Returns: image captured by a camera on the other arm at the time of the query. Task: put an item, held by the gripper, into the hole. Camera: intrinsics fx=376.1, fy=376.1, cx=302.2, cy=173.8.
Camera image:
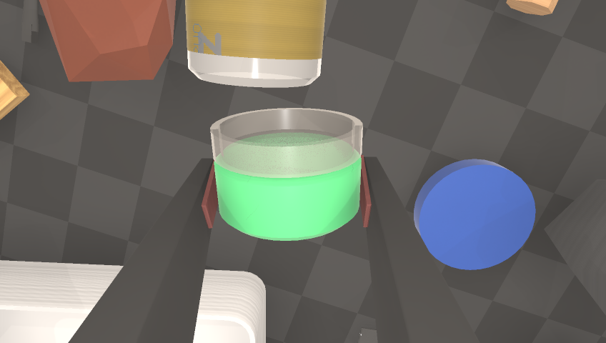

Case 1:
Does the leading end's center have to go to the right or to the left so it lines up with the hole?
Right
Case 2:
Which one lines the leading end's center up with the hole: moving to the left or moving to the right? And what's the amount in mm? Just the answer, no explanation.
Right, 7.3 mm
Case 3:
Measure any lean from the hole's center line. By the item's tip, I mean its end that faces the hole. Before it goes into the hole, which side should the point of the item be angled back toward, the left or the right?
It should be angled back toward the right.
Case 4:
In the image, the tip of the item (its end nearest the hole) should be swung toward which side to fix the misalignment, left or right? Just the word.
right
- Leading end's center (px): (255, 78)
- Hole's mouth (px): (287, 123)
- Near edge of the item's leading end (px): (253, 86)
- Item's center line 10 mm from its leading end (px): (256, 34)
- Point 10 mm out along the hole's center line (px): (285, 83)
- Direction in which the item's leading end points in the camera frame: [-0.06, 0.93, 0.36]
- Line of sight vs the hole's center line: 76 degrees
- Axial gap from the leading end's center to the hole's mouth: 11.5 mm
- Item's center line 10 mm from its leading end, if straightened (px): (252, 34)
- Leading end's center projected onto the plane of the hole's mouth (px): (258, 125)
